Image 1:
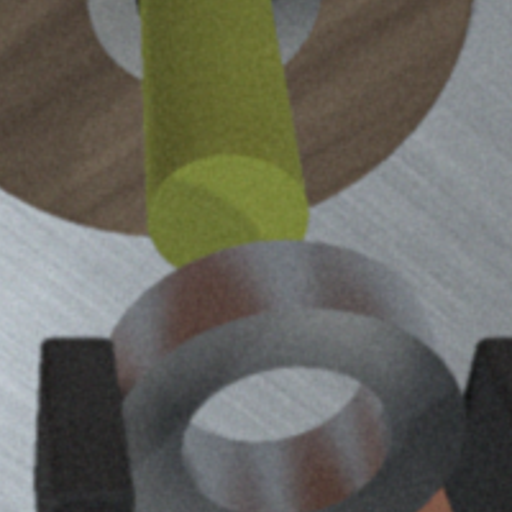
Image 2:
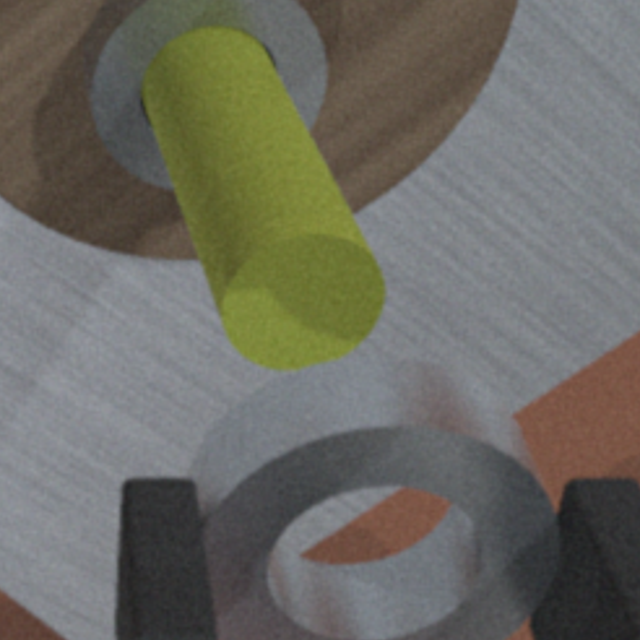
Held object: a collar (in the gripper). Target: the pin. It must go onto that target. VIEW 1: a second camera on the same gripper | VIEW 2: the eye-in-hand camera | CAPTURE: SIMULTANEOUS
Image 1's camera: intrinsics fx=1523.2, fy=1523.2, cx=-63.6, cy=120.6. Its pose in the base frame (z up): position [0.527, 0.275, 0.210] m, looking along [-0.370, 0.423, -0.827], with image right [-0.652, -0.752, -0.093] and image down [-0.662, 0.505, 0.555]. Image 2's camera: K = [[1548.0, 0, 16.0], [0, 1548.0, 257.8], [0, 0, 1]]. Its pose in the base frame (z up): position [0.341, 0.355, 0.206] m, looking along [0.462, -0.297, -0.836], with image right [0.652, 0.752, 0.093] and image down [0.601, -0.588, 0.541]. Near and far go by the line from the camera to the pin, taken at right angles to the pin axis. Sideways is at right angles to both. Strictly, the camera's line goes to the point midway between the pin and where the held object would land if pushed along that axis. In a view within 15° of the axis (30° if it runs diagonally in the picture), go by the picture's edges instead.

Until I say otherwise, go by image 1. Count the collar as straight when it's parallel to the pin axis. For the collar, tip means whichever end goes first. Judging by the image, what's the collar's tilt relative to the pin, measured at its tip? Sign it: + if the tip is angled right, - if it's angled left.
-5°

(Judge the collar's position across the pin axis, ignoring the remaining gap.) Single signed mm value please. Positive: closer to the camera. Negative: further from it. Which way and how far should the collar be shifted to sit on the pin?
-2.2

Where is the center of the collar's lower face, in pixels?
(266, 370)

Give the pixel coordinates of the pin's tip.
(227, 220)

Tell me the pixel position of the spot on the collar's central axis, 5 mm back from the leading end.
(276, 408)

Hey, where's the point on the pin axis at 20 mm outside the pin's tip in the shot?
(240, 345)

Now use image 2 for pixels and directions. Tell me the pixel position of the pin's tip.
(304, 304)

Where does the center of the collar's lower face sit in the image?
(354, 491)

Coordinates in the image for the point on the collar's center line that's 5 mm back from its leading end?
(365, 530)

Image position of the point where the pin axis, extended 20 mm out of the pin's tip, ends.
(357, 425)

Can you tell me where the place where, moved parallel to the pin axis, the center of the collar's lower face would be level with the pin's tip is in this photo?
(285, 325)

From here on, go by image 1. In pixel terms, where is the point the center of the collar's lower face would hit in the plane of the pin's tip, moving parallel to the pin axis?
(245, 202)

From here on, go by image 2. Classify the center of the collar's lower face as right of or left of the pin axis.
Left

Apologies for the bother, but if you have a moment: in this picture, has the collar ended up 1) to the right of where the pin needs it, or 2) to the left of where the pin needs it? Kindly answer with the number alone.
2
